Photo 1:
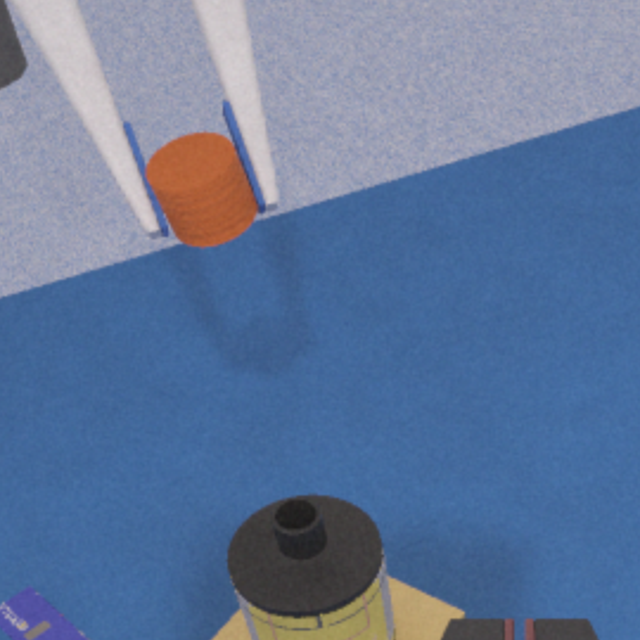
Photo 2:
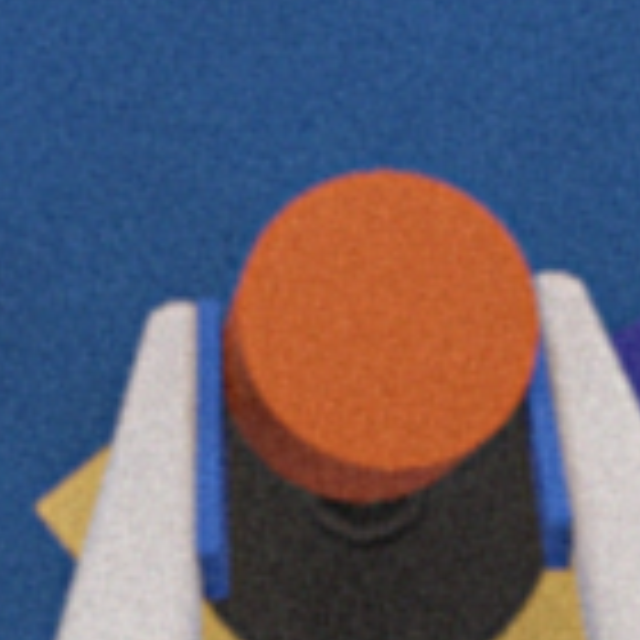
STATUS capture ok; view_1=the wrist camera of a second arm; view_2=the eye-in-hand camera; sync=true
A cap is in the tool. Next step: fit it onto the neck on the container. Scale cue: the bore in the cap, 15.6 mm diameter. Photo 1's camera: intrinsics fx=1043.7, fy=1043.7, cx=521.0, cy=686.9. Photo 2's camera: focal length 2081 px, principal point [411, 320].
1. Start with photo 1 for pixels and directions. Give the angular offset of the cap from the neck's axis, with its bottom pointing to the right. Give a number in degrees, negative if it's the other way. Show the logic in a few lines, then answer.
Bottom at [215, 218]
10 mm back along its center line: [197, 177]
If it were straight, that would be at [204, 174]
The difference has a component of 7.9 px to the left
At about 4.76 px/mm, that's 7.9 / 4.76 = 1.7 mm
Its tail end leans asin(1.7 / 10) = 10° that way, so its bottom points to the right
Answer: 10
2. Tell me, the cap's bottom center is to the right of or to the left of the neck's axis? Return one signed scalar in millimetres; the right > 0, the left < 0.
-1.5
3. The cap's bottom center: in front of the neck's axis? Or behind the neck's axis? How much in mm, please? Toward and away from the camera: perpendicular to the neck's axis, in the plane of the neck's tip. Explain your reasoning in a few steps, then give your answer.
Bottom at [215, 218], neck at [296, 514]
Gap along the axis ≈ 91.4 mm
Pushed straight on, it lands at [288, 505]
Its miss has a component of 11.2 px away from the viewer
Scale that way ≈ 2.48 px/mm
Offset = 11.2 / 2.48 = 4.5 mm
Answer: 4.5 mm behind
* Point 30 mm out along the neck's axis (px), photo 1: [277, 437]
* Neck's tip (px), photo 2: [365, 474]
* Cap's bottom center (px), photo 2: [359, 363]
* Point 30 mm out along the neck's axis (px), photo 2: [359, 434]
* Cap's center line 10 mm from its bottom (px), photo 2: [381, 331]
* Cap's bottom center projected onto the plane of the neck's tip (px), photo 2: [376, 514]
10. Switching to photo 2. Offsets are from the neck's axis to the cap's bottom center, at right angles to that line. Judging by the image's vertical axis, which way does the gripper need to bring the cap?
Up
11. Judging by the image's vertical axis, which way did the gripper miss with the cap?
Down
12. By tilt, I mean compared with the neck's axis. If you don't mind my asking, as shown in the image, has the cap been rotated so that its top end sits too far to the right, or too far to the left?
Its top end sits 10° too far to the right.
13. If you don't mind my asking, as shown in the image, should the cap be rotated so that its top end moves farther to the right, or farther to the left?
Its top end should move 10° farther to the left.
